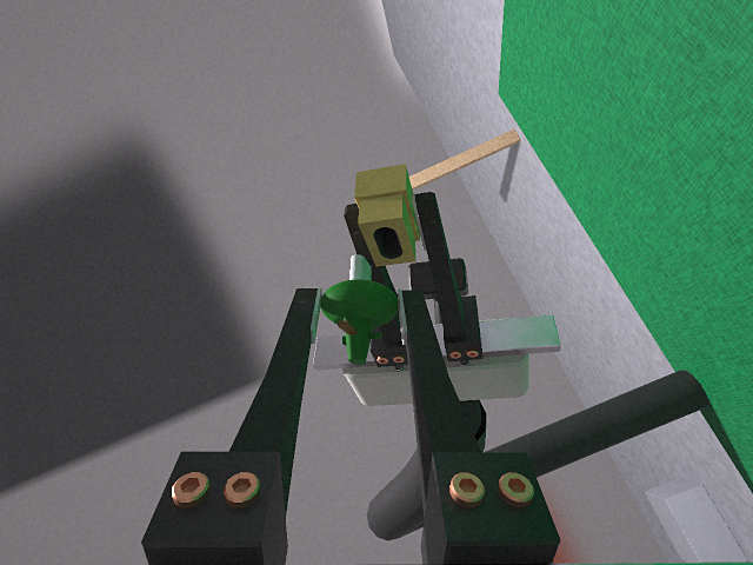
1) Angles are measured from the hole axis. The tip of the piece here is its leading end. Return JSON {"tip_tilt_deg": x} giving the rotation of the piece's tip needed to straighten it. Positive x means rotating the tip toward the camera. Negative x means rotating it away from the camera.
{"tip_tilt_deg": -14}
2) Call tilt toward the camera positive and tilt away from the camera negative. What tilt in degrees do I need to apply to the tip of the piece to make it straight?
-14°
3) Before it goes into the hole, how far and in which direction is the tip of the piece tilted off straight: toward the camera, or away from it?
14° toward the camera
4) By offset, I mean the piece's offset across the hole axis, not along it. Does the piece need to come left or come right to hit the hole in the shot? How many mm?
Right, 9.2 mm
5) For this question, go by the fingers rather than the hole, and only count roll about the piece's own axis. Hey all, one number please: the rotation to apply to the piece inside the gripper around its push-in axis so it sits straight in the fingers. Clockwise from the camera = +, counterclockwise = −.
17°
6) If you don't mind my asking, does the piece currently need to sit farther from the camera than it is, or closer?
closer
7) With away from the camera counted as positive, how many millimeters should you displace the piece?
-5.7 mm
